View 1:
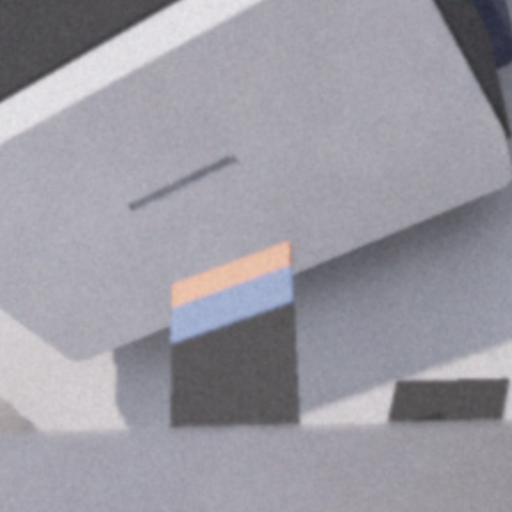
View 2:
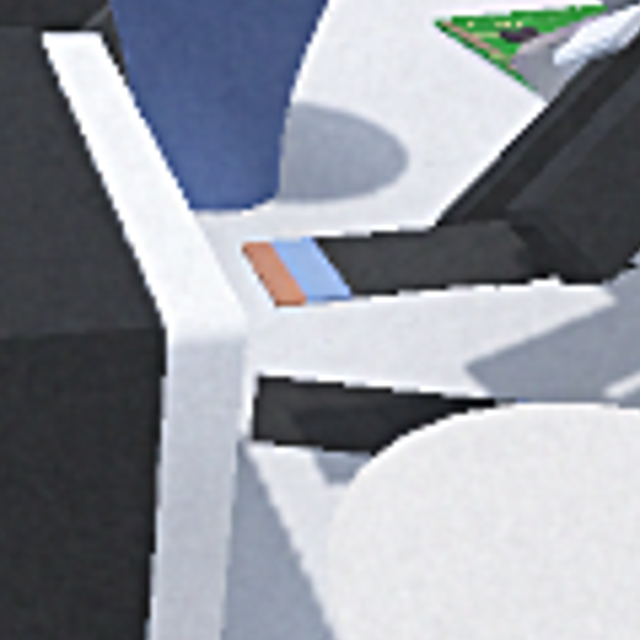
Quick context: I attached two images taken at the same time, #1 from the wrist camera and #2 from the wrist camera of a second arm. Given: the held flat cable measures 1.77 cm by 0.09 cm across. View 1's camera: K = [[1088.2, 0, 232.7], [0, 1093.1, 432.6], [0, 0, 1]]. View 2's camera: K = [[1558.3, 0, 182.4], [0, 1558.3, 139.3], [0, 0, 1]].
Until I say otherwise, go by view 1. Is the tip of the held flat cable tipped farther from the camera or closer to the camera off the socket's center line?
farther
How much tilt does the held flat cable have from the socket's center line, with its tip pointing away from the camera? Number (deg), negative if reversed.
2
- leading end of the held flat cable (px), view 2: (258, 274)
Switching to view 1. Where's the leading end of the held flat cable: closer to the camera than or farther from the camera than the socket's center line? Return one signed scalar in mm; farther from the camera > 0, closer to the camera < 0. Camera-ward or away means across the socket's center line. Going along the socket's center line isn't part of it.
-1.6
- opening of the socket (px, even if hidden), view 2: (149, 293)
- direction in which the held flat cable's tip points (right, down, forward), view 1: [-0.01, -0.84, 0.54]
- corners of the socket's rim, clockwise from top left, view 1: (126, 206), (232, 155), (238, 161), (132, 212)
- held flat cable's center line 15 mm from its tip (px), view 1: (231, 356)
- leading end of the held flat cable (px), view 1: (230, 265)
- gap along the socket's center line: 16.3 mm
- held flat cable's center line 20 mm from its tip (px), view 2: (401, 260)
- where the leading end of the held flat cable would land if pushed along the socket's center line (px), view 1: (227, 175)
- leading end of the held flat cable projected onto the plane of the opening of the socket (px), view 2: (137, 283)
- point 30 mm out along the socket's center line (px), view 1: (183, 358)
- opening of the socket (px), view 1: (181, 184)
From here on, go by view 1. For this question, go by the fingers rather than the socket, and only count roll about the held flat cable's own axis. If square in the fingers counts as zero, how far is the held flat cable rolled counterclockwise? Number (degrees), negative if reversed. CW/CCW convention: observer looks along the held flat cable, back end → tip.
27
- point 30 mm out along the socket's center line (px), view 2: (374, 277)
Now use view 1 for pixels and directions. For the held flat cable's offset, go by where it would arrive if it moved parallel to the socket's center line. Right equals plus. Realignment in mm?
-6.5 mm
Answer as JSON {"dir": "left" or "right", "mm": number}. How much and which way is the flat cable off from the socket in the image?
{"dir": "right", "mm": 6.5}
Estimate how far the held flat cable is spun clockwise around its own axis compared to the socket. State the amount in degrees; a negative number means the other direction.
3
